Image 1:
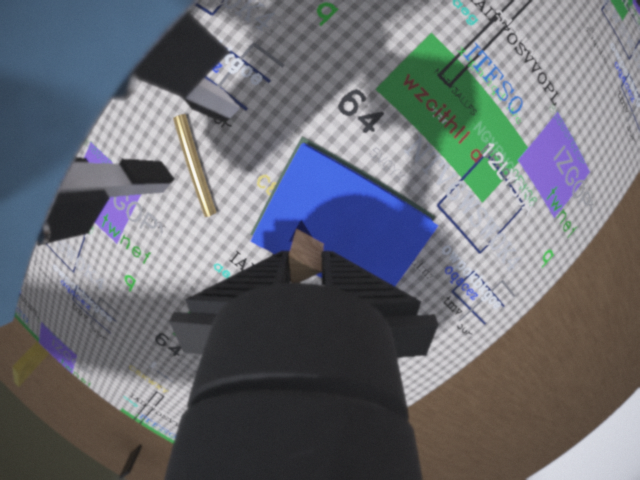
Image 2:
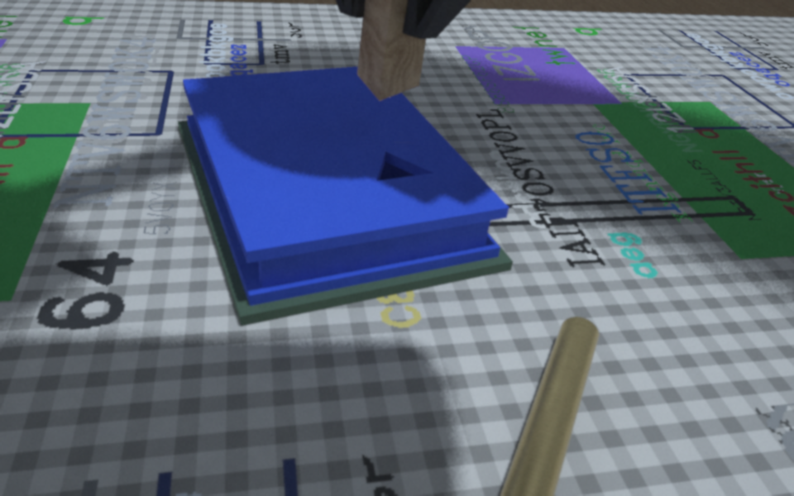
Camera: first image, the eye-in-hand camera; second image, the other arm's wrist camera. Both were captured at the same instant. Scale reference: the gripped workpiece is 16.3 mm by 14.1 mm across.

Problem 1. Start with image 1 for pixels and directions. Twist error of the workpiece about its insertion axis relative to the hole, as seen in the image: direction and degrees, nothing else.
counterclockwise 29°
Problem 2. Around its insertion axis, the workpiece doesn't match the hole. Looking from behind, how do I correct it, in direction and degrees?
Clockwise by 29°
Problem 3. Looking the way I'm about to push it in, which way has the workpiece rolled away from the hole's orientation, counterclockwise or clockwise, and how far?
Counterclockwise, 29°.
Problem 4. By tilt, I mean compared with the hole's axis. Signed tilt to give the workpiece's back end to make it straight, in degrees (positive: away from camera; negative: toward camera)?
-3°
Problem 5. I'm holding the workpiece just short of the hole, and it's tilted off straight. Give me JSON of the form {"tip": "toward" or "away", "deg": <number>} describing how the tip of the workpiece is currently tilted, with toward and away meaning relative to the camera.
{"tip": "toward", "deg": 3}
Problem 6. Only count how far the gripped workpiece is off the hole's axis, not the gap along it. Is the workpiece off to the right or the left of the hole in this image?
The right
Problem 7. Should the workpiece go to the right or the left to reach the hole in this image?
The left
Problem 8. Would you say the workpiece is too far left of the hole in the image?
No
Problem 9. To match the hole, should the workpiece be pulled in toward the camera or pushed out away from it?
Pushed out
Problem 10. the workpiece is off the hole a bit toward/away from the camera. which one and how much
toward, 4 mm
